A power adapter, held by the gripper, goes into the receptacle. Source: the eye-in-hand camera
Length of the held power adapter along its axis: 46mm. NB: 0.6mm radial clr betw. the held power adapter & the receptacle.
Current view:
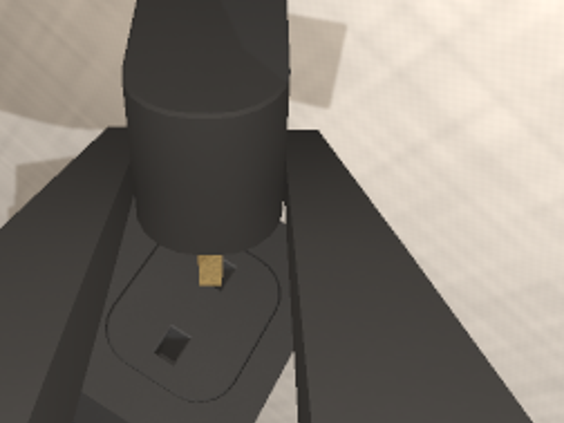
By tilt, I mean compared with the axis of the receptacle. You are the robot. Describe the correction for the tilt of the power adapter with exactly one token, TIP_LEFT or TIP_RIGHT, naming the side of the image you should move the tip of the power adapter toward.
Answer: TIP_LEFT
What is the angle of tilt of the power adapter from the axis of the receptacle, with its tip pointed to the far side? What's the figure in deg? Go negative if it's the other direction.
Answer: -8.4
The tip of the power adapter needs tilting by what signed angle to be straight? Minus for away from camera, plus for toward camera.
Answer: -8.4°
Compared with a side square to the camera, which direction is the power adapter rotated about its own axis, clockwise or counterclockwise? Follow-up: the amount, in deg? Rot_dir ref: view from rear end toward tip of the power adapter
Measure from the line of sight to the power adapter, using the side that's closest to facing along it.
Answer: 3.5 degrees clockwise
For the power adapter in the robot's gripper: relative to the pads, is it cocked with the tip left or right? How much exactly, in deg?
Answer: 0.0 degrees
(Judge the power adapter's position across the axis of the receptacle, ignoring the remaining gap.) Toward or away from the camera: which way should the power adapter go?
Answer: Away from the camera
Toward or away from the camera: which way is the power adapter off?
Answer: Toward the camera
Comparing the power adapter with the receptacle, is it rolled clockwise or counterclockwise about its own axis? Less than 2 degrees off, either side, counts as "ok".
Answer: counterclockwise
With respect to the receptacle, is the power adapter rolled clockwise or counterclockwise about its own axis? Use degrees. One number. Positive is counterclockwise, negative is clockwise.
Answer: 26.1
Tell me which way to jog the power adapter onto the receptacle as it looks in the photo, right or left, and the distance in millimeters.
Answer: Right, 3.2 millimeters
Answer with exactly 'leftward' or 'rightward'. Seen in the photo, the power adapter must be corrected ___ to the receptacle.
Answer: rightward
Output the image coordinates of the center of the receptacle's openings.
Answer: (196, 307)
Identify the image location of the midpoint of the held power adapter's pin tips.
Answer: (214, 229)
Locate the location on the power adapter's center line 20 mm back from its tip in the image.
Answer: (212, 152)
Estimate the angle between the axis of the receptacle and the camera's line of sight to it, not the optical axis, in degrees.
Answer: 26.5
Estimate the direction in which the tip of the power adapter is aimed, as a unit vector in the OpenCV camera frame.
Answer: [0.00, 0.76, 0.65]
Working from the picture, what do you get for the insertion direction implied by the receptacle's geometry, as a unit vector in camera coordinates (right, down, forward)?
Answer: [-0.23, 0.58, 0.78]
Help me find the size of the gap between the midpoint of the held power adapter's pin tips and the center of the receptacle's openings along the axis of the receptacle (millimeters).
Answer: 41.6
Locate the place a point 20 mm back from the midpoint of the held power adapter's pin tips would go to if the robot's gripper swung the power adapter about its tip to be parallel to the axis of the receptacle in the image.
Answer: (237, 173)
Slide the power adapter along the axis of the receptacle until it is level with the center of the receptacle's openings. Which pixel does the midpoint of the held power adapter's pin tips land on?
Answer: (177, 317)
